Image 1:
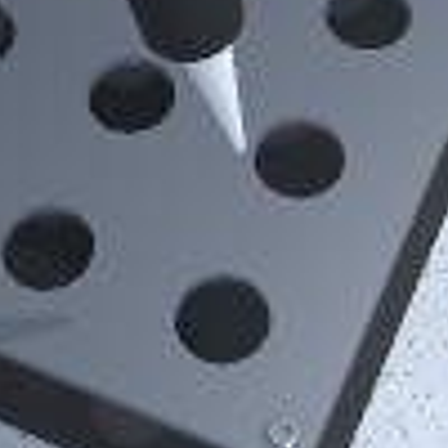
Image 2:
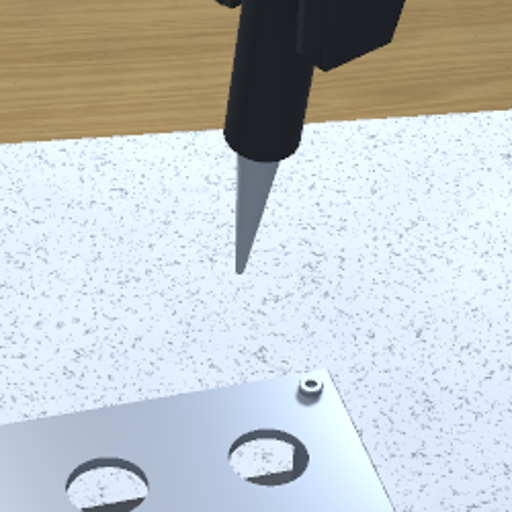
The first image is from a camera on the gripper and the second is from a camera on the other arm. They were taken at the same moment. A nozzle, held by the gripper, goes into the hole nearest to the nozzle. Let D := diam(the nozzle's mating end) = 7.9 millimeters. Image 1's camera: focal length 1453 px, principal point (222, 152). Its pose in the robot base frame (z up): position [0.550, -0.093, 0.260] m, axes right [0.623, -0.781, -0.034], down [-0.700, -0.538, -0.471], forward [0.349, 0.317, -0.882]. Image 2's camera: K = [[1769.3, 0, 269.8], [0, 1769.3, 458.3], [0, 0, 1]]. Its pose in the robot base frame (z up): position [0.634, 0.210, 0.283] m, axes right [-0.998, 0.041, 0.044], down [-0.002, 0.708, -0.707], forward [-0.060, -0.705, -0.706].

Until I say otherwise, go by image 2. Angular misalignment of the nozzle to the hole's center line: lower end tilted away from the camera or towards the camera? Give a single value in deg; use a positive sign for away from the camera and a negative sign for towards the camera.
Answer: 7
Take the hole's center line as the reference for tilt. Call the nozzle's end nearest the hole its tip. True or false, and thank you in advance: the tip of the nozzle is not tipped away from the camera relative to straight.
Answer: False
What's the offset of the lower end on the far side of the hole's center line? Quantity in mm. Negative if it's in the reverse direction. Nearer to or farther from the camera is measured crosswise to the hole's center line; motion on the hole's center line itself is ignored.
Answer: -1.3
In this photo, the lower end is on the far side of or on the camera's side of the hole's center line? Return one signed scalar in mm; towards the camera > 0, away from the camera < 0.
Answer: 1.3
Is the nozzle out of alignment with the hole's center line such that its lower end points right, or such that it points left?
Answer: Left
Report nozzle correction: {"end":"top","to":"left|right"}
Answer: {"end":"top","to":"left"}
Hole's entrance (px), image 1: (222, 318)
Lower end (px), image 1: (239, 147)
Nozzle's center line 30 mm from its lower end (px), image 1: (195, 25)
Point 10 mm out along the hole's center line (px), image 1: (220, 294)
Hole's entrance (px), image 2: (268, 456)
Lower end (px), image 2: (239, 271)
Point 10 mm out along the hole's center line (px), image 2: (270, 419)
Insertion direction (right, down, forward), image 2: [-0.04, 0.71, 0.71]
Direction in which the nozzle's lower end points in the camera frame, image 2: [-0.13, 0.61, 0.78]
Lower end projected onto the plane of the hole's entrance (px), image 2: (231, 459)
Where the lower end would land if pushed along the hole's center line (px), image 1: (246, 283)
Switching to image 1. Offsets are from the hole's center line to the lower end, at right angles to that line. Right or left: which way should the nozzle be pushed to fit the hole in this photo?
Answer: It should be pushed to the left.
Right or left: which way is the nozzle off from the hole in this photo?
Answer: It's off to the right.
